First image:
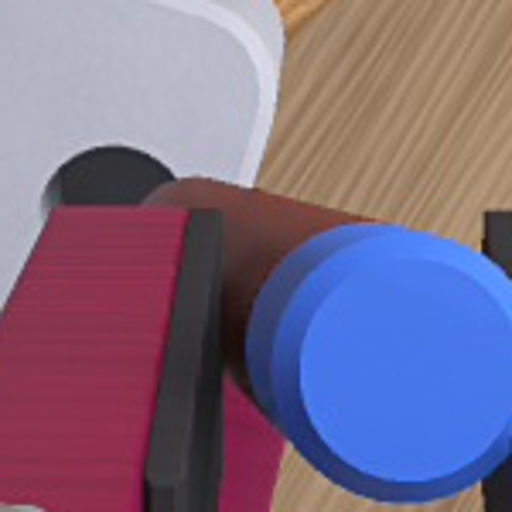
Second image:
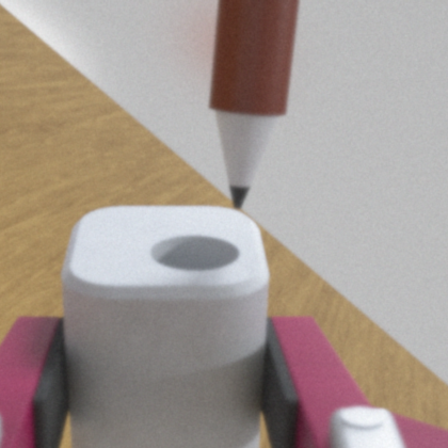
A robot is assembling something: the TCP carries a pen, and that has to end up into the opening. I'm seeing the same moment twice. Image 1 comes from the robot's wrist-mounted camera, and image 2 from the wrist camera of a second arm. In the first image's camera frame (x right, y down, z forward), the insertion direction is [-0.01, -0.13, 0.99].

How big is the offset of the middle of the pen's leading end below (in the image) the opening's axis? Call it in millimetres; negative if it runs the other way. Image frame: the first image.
0
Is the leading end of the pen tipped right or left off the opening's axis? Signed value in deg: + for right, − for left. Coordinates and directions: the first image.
-7
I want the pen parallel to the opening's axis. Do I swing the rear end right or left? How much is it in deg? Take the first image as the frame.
left, 7 degrees
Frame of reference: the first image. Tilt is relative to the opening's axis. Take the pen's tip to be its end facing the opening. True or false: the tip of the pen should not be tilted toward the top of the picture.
False
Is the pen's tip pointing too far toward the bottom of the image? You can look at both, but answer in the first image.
Yes
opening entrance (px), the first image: [113, 221]
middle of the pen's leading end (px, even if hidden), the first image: [183, 238]
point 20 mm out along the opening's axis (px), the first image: [95, 260]
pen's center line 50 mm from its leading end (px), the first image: [235, 268]
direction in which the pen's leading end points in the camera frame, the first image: [-0.13, -0.02, 0.99]
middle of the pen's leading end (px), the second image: [237, 208]
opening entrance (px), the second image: [194, 252]
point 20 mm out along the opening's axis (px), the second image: [196, 114]
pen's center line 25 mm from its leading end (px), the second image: [256, 24]
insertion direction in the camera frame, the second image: [0.00, 0.89, 0.46]
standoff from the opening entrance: 6 mm
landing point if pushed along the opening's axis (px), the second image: [235, 248]
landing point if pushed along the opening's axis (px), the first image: [186, 226]
